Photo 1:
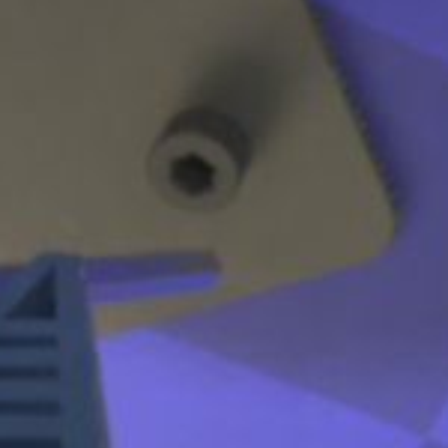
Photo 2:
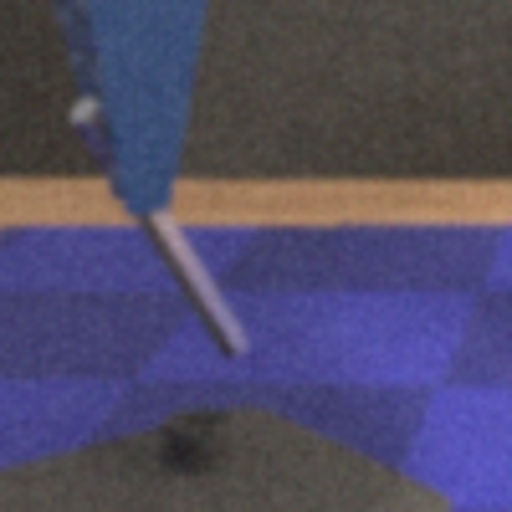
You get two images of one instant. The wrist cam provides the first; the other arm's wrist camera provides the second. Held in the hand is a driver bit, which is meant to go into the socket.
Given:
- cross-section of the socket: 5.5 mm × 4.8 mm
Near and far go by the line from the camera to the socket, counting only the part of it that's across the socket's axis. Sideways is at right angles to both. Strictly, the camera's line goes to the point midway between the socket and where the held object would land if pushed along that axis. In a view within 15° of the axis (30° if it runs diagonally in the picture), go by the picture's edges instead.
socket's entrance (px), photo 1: x=193, y=174
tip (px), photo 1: x=204, y=268
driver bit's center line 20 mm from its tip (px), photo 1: x=99, y=279
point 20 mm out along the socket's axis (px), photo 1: x=147, y=259
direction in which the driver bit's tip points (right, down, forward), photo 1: [0.27, -0.01, 0.96]
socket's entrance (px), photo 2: x=197, y=419
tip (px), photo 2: x=235, y=348
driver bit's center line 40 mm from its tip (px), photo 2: x=115, y=158
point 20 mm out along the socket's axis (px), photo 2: x=188, y=294
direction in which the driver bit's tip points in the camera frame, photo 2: [0.46, 0.61, 0.64]
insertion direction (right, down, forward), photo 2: [0.08, 0.91, 0.40]
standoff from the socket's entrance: 0.010 m
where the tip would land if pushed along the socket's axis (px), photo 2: x=239, y=407
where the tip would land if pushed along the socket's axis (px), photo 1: x=223, y=227
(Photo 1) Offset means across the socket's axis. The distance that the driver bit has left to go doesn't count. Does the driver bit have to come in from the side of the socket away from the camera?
Yes
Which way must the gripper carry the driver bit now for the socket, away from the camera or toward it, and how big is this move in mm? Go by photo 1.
Toward the camera, 5 mm.
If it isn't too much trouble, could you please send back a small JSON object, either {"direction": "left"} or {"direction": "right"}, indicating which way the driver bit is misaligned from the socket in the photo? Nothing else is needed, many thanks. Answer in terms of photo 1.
{"direction": "right"}
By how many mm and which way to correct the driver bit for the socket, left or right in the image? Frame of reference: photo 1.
6 mm left
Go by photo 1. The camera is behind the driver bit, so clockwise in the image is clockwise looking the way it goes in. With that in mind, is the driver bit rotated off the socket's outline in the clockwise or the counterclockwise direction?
It's rotated off in the clockwise direction.
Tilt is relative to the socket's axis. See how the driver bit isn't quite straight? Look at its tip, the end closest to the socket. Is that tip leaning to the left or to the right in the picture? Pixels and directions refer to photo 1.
Right
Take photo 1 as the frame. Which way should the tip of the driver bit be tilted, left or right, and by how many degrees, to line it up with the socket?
Left, 27 degrees
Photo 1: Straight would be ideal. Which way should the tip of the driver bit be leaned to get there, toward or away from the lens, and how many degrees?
Toward the lens, 17°
